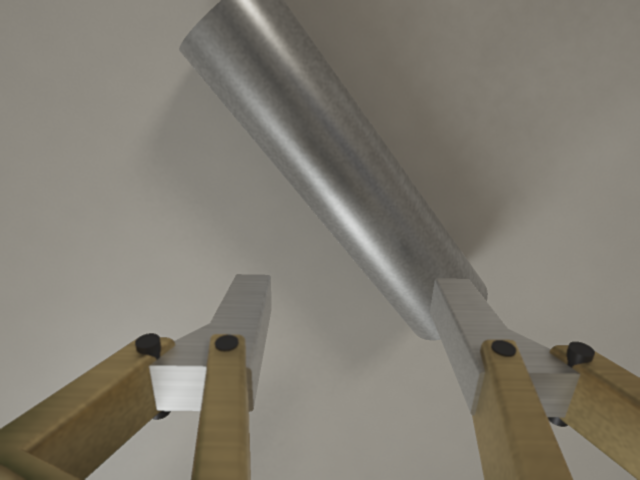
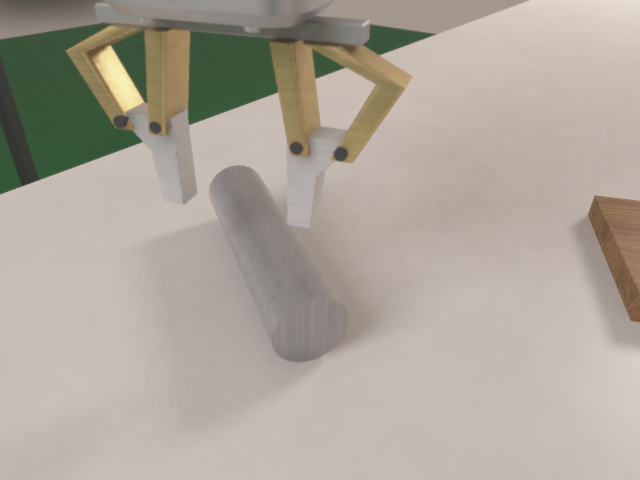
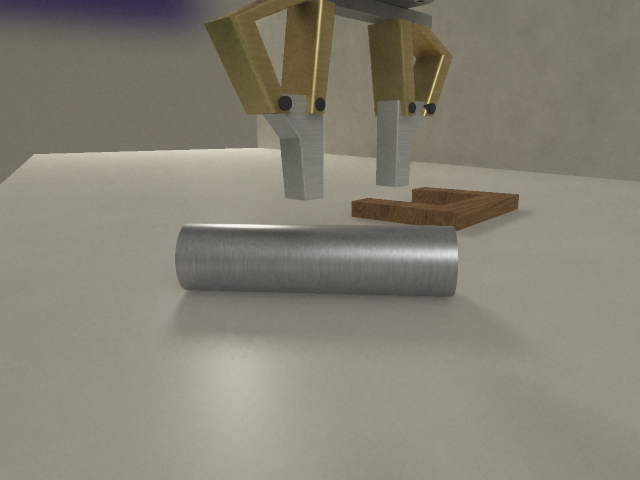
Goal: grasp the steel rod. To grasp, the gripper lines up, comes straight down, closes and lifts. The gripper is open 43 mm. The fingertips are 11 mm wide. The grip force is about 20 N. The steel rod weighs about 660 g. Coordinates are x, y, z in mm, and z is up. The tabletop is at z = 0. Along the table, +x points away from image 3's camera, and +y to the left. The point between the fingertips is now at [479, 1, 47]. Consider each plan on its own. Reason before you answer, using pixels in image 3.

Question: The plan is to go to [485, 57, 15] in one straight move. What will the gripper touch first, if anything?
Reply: Path of the gripper's tip: [352, 191] to [219, 264]
Height above the table: 47 mm to 15 mm
After 35 mm, a finger hits the steel rod at [324, 225].
Answer: The steel rod

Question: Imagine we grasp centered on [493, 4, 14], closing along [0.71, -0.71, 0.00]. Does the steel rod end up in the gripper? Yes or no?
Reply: Open fingertips: [308, 271] and [374, 252]
Their height above the table: 14 mm
Way in: a finger hits the steel rod at [383, 238].
Answer: No

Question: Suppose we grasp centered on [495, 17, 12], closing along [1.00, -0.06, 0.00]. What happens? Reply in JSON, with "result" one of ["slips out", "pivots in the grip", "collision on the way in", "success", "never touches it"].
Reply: Open fingertips: [311, 279] and [317, 252]
Their height above the table: 12 mm
Way in: clear.
The fingers overlap it by 18 mm from their tips.
Width at the pads: 30 mm
Once gripped, the pads press on it head-on.
Weight: about 660 g
Center of mass: [316, 258], 1 mm horizontally from the middle of where it's gripped
The pads can hold that.
Answer: {"result": "success"}

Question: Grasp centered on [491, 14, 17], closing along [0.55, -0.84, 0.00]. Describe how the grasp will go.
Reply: Open fingertips: [276, 265] and [359, 250]
Their height above the table: 17 mm
Way in: a finger hits the steel rod at [367, 226].
Answer: A finger hits the steel rod on the way in.

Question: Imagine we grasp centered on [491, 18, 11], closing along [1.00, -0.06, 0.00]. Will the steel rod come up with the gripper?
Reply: Open fingertips: [308, 285] and [316, 257]
Their height above the table: 11 mm
Way in: clear.
The fingers overlap it by 20 mm from their tips.
Width at the pads: 30 mm
Once gripped, the pads press on it head-on.
Weight: about 660 g
Center of mass: [316, 258], 1 mm horizontally from the middle of where it's gripped
The pads can hold that.
Answer: Yes.
